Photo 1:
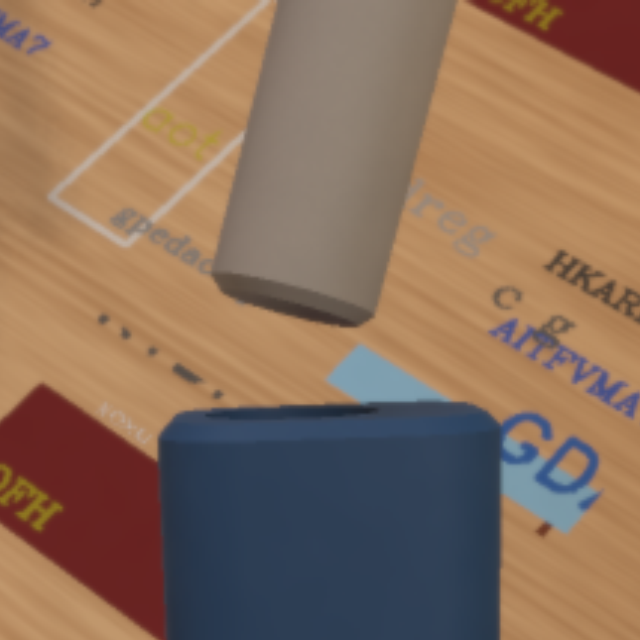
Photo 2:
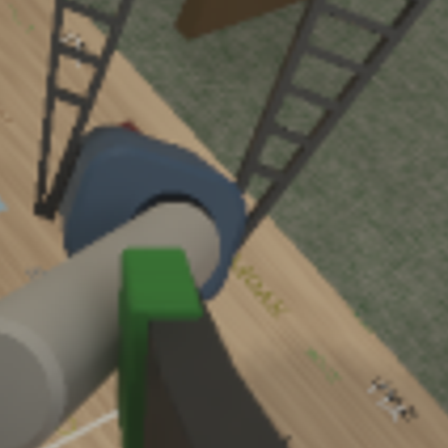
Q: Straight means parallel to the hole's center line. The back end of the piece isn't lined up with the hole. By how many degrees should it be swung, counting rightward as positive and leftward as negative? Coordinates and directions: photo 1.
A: -16°

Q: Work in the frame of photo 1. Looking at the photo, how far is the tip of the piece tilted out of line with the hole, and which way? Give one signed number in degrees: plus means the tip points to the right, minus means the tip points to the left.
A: -16°

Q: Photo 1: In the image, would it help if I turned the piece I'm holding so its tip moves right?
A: Yes

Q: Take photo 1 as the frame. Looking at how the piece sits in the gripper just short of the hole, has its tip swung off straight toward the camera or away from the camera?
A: Its tip has swung 6° toward the camera.

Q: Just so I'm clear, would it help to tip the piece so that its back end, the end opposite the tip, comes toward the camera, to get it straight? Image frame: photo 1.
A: Yes

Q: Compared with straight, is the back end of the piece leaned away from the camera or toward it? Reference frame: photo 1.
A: Away from the camera
